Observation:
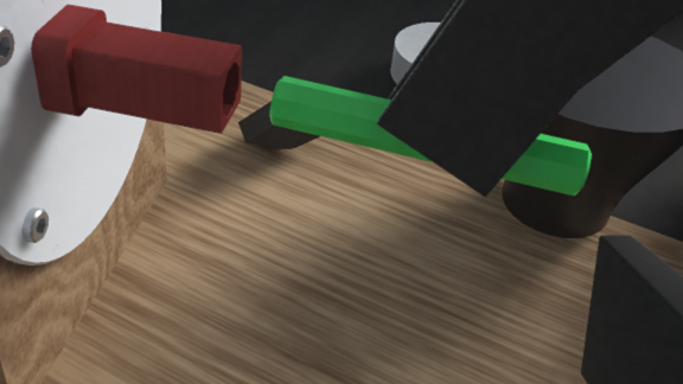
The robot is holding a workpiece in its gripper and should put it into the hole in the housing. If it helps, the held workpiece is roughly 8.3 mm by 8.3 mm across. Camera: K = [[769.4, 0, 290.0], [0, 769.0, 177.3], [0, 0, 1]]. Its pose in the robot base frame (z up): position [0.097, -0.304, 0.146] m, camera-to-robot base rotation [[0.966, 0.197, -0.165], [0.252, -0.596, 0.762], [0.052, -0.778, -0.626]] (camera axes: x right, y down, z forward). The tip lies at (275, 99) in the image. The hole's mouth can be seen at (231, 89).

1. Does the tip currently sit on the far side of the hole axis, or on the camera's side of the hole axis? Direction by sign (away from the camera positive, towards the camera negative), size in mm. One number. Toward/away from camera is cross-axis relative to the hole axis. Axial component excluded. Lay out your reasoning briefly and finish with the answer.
Tip at (275, 99), hole at (231, 89)
Gap along the axis ≈ 8.4 mm
Pushed straight in, it lands at (230, 91)
Its miss has a component of 0.5 px towards the camera
Scale that way ≈ 1.45 px/mm
Offset = 0.5 / 1.45 = 0.3 mm
So: -0.3

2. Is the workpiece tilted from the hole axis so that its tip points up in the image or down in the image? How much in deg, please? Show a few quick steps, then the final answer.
Tip at (275, 99)
50 mm back along its center line: (559, 165)
If it were straight, that would be at (563, 153)
The difference has a component of 12.2 px down in the image
At about 5.97 px/mm, that's 12.2 / 5.97 = 2.0 mm
Its back end leans asin(2.0 / 50) = 2° that way, so its tip points up in the image
So: 2° up

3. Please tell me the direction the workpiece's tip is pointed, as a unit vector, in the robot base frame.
[-1.00, 0.01, 0.05]

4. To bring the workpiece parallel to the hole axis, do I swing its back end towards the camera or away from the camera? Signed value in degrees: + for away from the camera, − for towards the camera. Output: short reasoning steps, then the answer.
If it were straight, the workpiece would be seen about 78° from end-on
It's seen about 80° from end-on
Its back end leans 80 - 78 = 2° away from the camera, so its tip points towards the camera
So: -2

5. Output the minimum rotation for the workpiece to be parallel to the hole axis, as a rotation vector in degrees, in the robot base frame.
[0, -3, 0]

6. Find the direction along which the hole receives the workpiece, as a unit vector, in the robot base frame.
[-1.00, 0.00, 0.00]

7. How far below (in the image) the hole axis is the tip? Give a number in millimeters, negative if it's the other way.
0.3

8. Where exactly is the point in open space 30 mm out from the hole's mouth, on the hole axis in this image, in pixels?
(395, 120)
